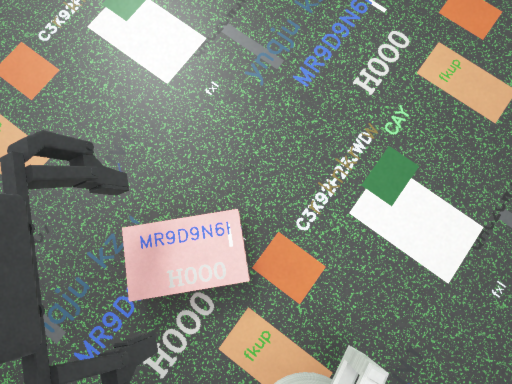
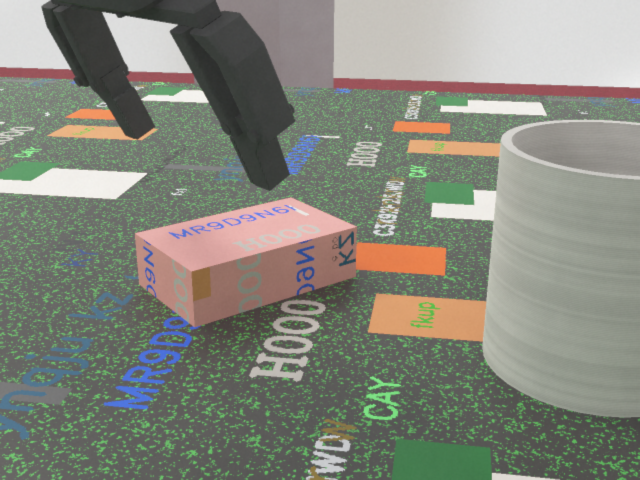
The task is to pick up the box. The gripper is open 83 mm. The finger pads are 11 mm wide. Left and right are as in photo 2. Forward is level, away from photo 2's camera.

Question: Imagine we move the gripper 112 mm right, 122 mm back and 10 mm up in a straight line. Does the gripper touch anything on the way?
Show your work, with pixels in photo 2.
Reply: Path of the gripper's tip: (198, 152) to (563, 240)
Height above the table: 63 mm to 74 mm
Nothing is in the way.
Answer: No
